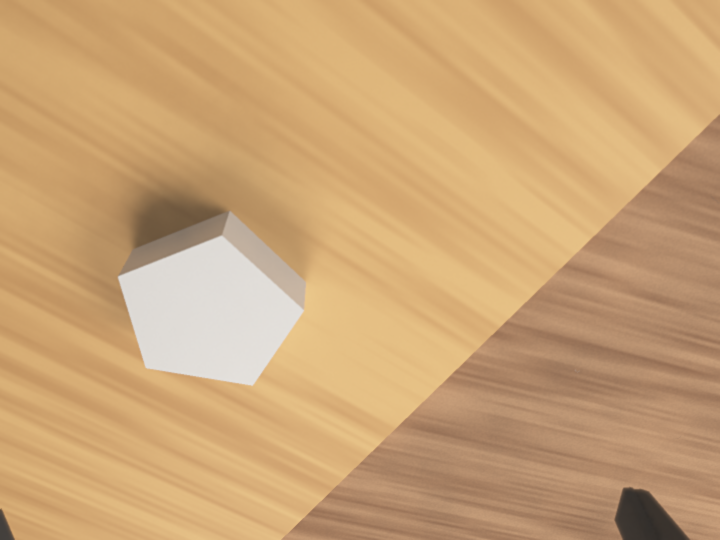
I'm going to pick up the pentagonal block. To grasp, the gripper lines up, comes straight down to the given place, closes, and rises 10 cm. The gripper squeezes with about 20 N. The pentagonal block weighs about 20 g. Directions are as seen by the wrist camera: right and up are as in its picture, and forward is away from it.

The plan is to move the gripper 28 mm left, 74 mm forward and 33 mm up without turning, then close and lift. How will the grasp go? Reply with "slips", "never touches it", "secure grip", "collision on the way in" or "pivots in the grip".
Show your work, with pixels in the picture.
Open fingertips: (49, 300) and (412, 289)
Their height above the table: 6 mm
Way in: clear.
The fingers overlap it by 8 mm from their tips.
Width at the pads: 45 mm
Once gripped, the pads press on it head-on.
Weight: about 20 g
Center of mass: (213, 303), 3 mm horizontally from the middle of where it's gripped
The pads can hold that.
Answer: secure grip
